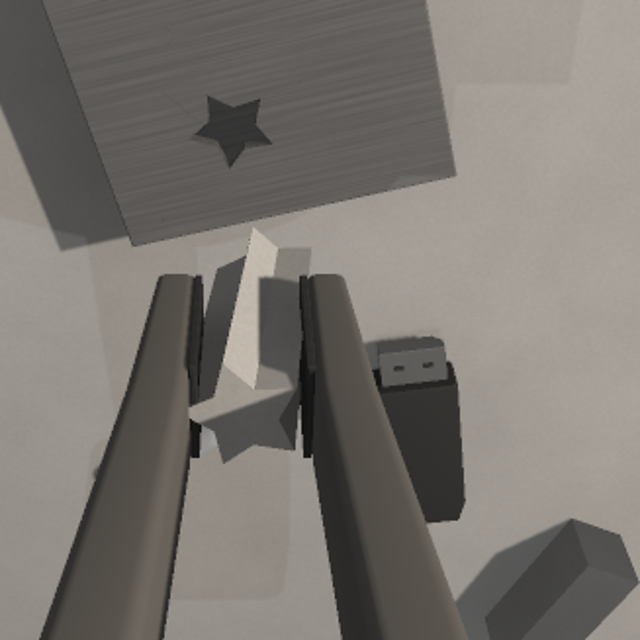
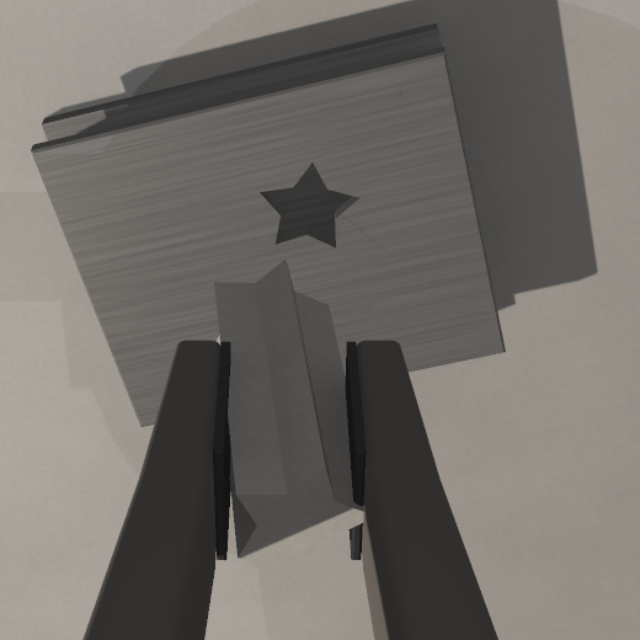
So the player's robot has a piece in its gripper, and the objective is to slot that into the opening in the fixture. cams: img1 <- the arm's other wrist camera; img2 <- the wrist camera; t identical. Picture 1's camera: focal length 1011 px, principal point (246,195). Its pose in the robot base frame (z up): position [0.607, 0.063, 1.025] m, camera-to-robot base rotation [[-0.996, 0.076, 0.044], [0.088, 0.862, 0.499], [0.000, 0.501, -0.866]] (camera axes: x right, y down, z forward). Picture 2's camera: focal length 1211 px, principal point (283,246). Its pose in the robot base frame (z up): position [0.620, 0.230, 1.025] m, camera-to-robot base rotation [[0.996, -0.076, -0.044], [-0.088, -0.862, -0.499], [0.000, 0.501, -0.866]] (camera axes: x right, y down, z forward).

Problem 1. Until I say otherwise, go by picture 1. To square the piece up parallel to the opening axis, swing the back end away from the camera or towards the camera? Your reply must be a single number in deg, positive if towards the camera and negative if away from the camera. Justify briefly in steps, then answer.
If it were straight, the piece would be seen about 34° from end-on
It's seen about 30° from end-on
Its back end leans 34 - 30 = 4° towards the camera, so its tip points away from the camera
Final answer: -4
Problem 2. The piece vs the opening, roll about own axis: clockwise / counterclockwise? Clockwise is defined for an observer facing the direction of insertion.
clockwise
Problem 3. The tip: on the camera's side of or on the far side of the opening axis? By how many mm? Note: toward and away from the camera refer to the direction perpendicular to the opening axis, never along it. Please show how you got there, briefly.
Picture 1: tip at (268,271), opening at (231,129)
Picture 2: tip at (266,308), opening at (308,209)
Let g be the gap along the axis, d the offset away from picture 1's camera, and s the offset to the right in picture 1
s ≈ 6.0 mm
In picture 1 it looks 21.2 mm out along the axis: 0.44 g + 0.9 d - 0.03 s = 21.2
In picture 2 it looks 12.1 mm out along the axis: 0.47 g - 0.88 d - 0.04 s = 12.1
Solving: g = 36.9 mm, d = 5.7 mm
Final answer: 5.7 mm to the far side
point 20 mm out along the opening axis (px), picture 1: (230,184)
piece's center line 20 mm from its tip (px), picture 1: (255,345)
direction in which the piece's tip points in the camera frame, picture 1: [0.11, -0.43, 0.90]
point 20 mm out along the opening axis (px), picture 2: (311,278)
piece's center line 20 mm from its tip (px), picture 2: (283,419)
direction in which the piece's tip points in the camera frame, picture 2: [-0.11, -0.57, 0.82]
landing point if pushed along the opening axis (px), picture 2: (269,175)
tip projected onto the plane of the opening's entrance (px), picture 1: (264,157)
